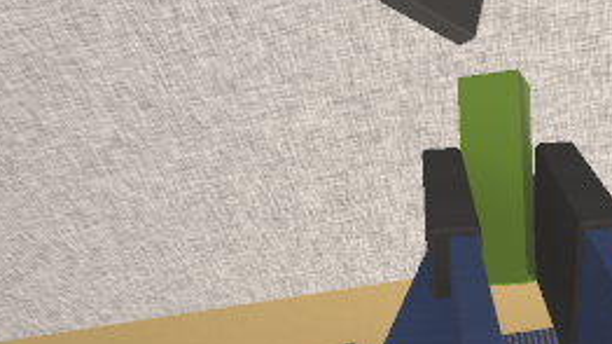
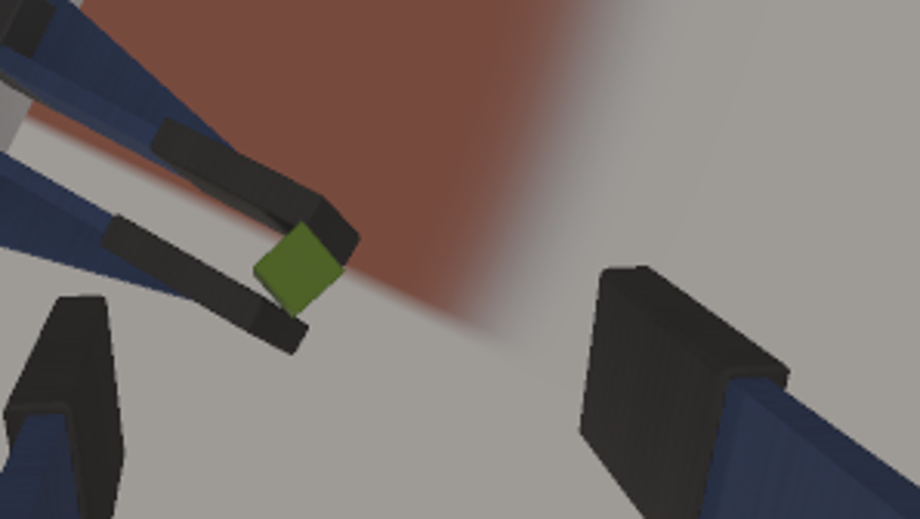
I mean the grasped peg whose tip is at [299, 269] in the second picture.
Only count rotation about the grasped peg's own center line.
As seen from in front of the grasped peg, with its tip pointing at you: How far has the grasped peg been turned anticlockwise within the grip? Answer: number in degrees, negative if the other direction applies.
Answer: -18
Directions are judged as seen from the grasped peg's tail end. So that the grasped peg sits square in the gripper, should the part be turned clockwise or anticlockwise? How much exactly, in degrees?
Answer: Clockwise, 18°
